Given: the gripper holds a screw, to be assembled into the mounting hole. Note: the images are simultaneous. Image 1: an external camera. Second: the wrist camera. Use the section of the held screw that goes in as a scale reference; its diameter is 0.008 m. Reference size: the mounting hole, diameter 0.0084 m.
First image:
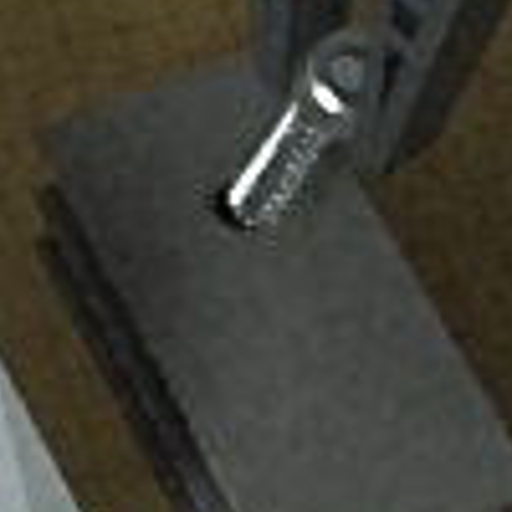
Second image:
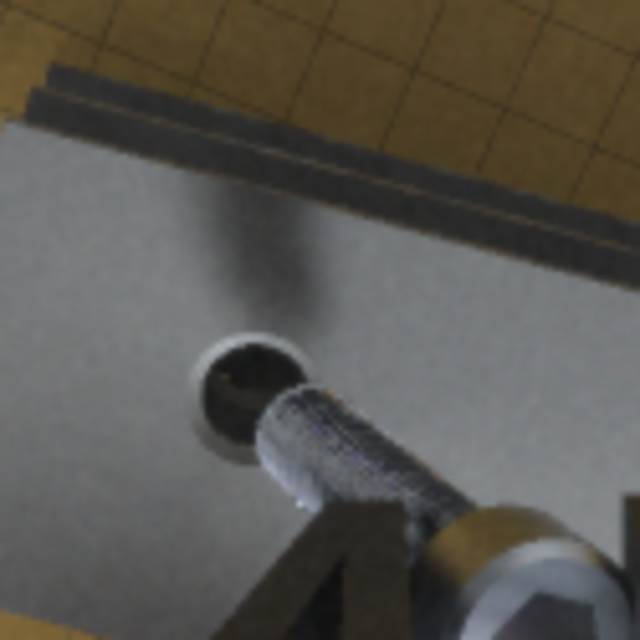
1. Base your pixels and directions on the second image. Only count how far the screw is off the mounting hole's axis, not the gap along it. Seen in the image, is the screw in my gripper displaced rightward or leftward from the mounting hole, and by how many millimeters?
Rightward, 4.0 mm
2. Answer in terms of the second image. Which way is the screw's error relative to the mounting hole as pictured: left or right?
Right
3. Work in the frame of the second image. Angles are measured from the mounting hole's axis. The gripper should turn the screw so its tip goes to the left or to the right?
So the tip goes to the right.
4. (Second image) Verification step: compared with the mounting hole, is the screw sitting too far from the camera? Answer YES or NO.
YES
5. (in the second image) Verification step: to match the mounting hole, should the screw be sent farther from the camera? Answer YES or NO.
NO
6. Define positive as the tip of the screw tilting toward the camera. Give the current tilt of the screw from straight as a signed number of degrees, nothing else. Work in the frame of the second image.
-3
